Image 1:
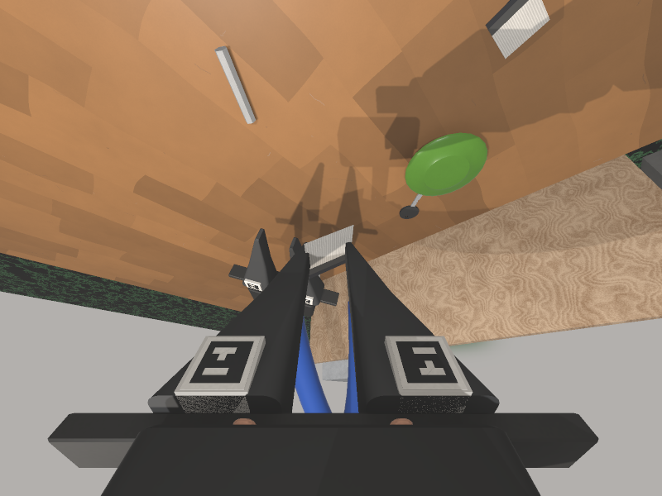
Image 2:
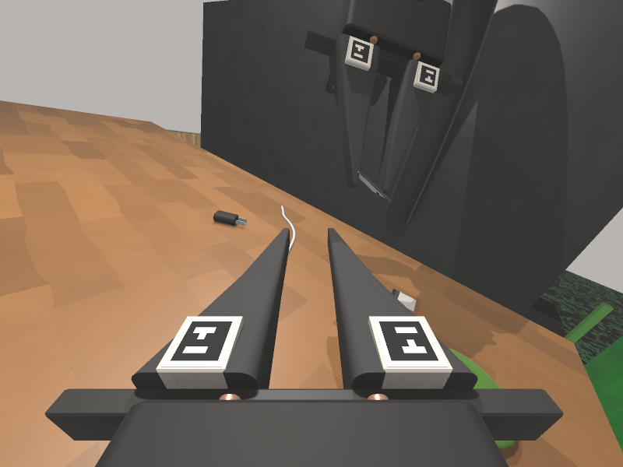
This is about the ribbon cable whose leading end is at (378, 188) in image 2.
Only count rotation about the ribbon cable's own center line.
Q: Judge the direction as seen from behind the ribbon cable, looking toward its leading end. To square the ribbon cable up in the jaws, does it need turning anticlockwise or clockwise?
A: clockwise
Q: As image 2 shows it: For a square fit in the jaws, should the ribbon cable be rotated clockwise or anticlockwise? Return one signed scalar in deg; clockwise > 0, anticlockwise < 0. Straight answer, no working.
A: -28
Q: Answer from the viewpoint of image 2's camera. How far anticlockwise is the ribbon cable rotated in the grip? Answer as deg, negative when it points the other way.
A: -28
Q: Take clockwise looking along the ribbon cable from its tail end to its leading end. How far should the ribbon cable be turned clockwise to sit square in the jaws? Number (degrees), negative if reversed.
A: 28
